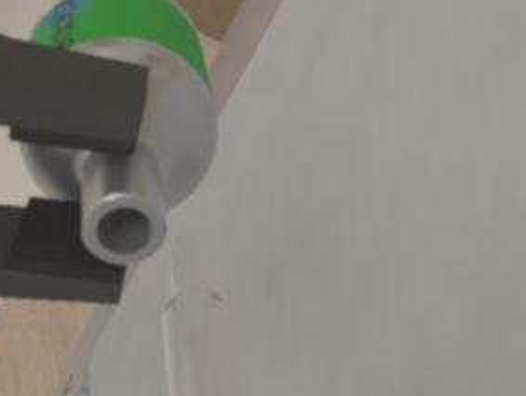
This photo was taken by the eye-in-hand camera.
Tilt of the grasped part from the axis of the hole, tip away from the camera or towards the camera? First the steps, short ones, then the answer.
If it were straight, the grasped part would be seen about 35° from end-on
It's seen about 29° from end-on
Its back end leans 35 - 29 = 6° towards the camera, so its tip points away from the camera
Final answer: away
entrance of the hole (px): (124, 231)
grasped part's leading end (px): (184, 248)
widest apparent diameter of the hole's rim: 56 px
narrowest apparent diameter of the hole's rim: 47 px
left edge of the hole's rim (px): (96, 233)
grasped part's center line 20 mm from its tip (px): (195, 319)
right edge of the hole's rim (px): (152, 228)
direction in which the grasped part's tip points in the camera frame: [-0.10, -0.44, 0.89]
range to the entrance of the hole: 16.7 cm
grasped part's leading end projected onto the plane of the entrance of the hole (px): (181, 226)
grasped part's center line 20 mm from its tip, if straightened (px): (196, 330)
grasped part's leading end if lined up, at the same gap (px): (125, 253)
